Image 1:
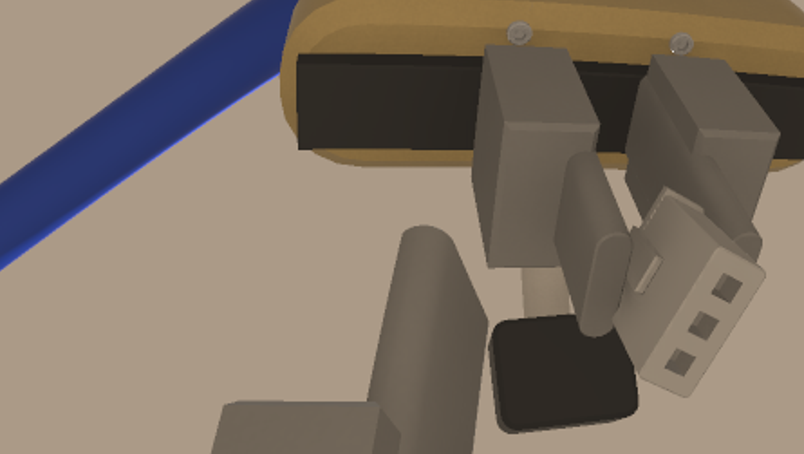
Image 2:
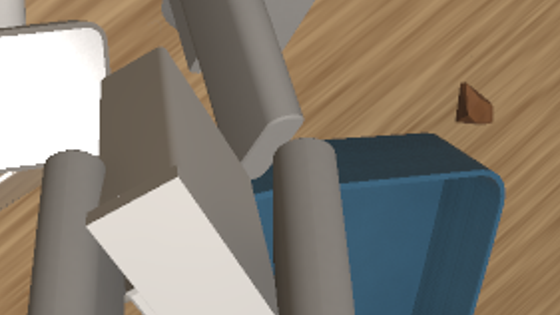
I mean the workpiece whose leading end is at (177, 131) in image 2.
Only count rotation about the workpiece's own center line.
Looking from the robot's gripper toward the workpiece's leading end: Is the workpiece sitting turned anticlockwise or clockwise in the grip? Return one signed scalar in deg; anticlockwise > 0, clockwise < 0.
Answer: +26
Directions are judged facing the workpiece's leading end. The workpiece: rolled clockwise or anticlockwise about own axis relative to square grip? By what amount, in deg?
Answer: clockwise, 26 degrees
